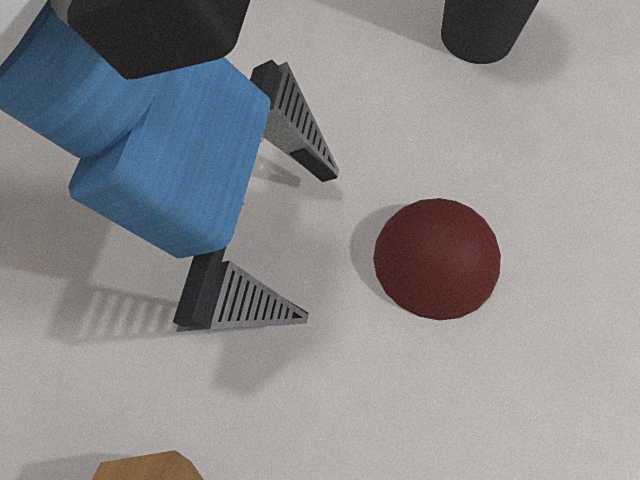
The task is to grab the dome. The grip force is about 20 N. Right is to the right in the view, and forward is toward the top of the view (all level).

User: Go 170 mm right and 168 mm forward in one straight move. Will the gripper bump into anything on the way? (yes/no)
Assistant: yes
